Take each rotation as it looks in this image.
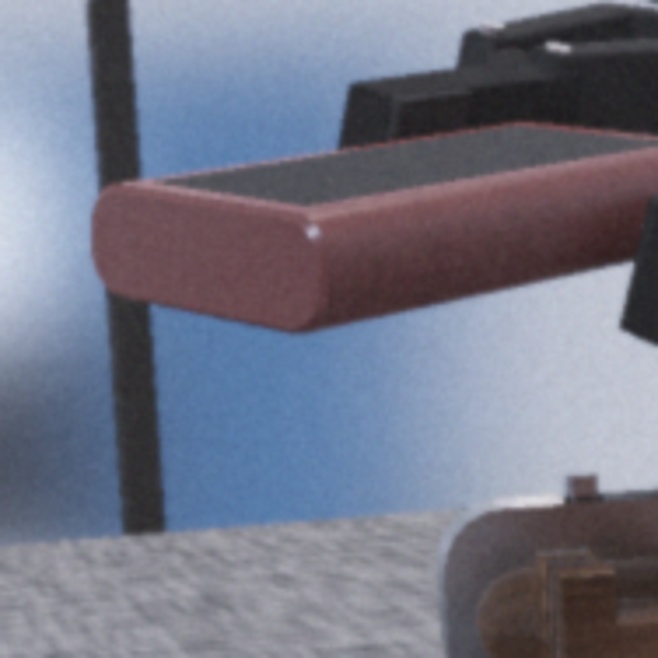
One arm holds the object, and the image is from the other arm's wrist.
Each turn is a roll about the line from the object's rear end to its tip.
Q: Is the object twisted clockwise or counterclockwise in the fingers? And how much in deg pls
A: 12° counterclockwise
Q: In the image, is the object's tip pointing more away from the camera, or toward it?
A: toward
